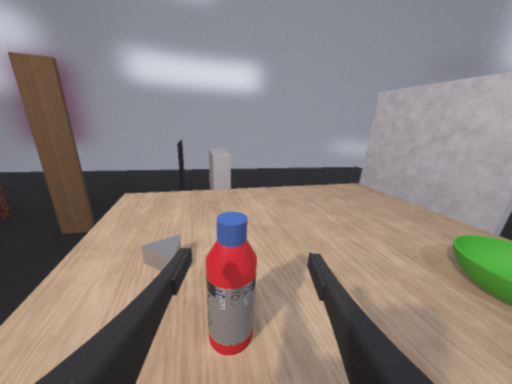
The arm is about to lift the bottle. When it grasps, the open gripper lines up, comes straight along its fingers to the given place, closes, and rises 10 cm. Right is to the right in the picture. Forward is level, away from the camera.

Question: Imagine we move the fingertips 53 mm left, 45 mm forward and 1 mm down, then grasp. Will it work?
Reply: No.
